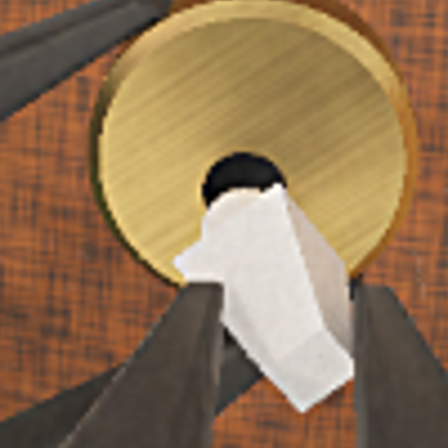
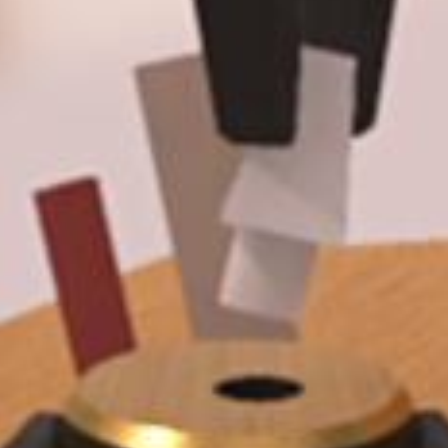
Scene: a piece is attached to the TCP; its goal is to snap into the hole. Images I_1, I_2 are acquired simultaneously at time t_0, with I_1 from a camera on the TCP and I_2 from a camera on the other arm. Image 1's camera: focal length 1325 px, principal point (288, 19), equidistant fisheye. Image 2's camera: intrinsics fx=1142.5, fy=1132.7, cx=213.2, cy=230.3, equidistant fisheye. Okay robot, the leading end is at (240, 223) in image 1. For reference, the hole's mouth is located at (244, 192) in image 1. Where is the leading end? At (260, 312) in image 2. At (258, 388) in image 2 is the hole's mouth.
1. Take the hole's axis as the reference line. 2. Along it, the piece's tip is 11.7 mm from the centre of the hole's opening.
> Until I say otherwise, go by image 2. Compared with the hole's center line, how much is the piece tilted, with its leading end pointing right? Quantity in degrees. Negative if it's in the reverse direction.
-13.6
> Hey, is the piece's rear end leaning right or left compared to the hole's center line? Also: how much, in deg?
right, 13.6°
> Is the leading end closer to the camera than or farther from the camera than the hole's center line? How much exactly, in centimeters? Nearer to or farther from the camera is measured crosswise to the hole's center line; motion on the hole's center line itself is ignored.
closer, 0.01 cm
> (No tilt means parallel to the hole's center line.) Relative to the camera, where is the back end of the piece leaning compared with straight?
Away from the camera
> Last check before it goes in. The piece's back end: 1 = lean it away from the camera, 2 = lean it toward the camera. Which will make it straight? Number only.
2
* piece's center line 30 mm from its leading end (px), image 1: (294, 333)
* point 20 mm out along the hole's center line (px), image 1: (238, 245)
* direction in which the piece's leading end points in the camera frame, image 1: [-0.26, -0.34, 0.90]
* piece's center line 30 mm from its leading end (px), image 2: (307, 112)
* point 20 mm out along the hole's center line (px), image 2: (258, 256)
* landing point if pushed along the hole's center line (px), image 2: (260, 388)
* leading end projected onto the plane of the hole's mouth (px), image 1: (244, 193)
